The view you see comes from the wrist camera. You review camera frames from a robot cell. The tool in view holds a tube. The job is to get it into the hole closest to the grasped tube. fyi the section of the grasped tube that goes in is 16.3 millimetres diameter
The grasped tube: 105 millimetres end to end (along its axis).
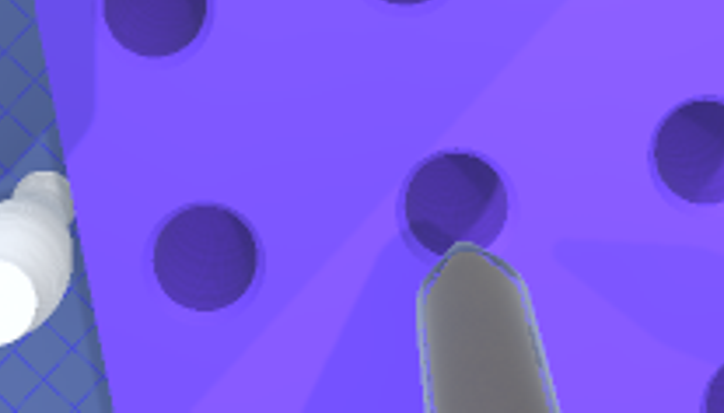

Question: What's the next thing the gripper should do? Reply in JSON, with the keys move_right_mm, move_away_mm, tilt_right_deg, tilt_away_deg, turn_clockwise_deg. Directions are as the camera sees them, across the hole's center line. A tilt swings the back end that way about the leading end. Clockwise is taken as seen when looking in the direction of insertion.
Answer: {"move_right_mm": 0.2, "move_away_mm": 0.0, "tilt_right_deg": 0, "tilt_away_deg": 0, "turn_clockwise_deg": 0}
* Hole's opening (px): (457, 210)
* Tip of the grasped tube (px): (463, 254)
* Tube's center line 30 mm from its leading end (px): (486, 380)
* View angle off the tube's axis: 28.2 degrees
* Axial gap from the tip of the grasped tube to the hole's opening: 0.0133 m
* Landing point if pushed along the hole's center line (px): (456, 210)
